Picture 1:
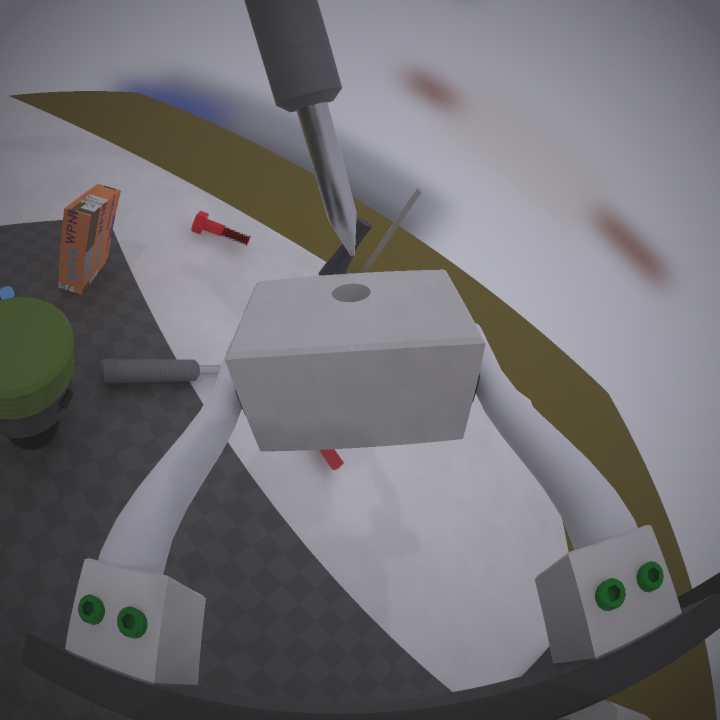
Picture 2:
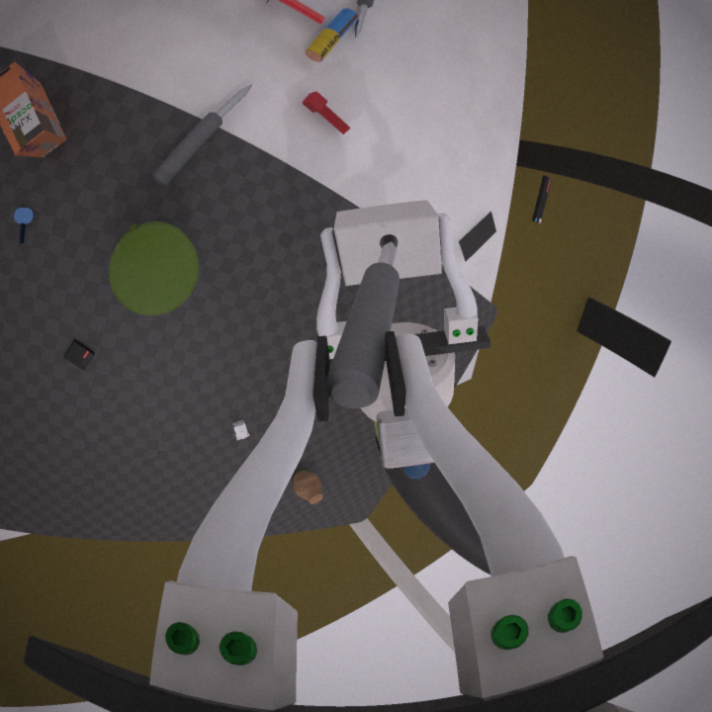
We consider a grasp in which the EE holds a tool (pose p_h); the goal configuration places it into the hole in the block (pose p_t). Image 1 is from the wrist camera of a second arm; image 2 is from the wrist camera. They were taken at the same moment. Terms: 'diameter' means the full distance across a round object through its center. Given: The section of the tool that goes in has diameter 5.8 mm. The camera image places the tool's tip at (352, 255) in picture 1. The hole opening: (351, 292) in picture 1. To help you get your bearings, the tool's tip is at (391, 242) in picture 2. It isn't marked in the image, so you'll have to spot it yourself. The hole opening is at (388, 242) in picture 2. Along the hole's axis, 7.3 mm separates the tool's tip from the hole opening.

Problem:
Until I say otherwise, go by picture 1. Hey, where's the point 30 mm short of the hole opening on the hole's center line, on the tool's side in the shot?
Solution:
(341, 147)
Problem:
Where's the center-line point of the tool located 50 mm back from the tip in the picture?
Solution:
(286, 19)
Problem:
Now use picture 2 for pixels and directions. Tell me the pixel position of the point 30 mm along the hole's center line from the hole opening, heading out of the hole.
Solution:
(395, 271)
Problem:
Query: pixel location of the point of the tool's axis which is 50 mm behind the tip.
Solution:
(374, 303)
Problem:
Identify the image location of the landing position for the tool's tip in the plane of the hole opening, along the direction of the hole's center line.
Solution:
(389, 236)
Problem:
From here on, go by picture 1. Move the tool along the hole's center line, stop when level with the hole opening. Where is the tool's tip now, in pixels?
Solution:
(354, 285)
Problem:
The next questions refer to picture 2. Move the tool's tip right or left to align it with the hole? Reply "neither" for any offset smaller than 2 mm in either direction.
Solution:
neither
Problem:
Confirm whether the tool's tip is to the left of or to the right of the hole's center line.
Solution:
Right
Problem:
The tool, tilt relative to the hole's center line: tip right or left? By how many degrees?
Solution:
Right, 10°
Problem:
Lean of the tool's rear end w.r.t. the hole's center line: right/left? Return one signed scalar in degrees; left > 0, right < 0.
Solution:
10
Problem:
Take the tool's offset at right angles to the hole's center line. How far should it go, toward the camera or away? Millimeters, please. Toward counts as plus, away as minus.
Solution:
-2.8 mm
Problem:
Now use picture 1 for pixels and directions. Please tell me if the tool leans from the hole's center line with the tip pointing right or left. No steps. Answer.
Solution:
Right
